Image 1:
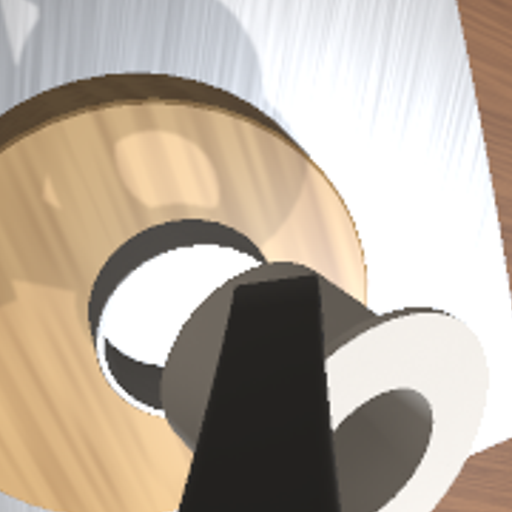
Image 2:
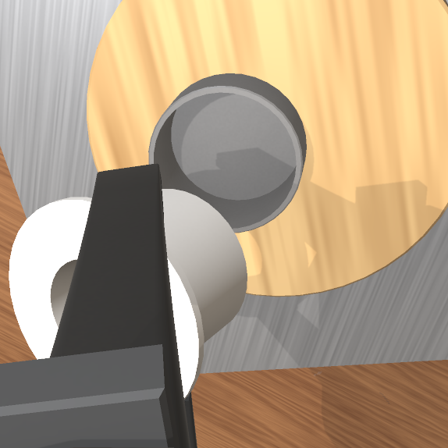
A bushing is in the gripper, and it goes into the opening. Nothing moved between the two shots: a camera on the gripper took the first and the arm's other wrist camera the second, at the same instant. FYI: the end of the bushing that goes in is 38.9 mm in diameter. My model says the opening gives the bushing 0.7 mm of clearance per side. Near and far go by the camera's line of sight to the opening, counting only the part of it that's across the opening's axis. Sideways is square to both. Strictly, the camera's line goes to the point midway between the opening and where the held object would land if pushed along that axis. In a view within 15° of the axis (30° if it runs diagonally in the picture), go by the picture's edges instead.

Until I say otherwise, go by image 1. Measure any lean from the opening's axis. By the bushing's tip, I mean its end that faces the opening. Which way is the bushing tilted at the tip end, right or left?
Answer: Left
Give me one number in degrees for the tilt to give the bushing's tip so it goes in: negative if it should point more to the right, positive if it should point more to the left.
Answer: -17.7°
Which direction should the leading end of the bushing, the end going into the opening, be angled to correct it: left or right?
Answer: right
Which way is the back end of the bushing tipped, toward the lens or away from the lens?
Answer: Away from the lens
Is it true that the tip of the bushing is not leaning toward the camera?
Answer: No
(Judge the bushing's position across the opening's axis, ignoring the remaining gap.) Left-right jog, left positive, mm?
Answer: 8.6 mm
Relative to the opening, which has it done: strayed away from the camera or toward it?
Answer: toward
